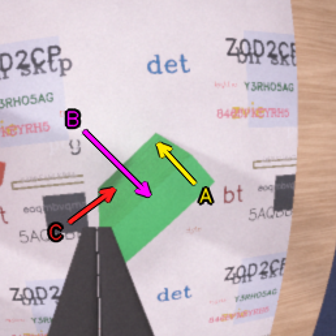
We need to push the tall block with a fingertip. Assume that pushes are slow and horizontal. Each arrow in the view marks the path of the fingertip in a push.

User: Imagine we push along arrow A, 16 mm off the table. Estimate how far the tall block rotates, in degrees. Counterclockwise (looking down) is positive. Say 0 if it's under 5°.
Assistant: 17
